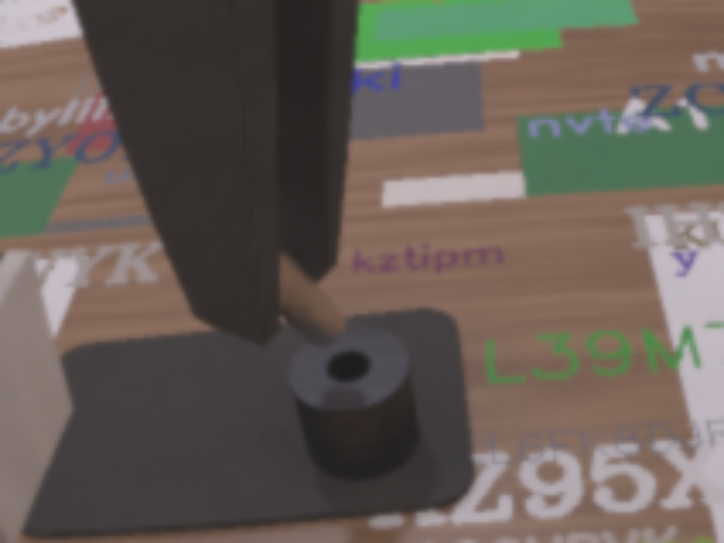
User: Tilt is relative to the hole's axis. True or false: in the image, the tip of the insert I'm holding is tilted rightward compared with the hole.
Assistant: True
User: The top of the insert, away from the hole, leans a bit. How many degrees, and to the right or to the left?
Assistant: 16° to the left
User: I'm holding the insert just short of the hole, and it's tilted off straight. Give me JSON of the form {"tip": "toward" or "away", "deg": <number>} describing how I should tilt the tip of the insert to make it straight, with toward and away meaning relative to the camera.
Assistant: {"tip": "toward", "deg": 22}
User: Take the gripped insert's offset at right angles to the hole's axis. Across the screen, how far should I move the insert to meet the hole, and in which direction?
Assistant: 2.2 mm to the right
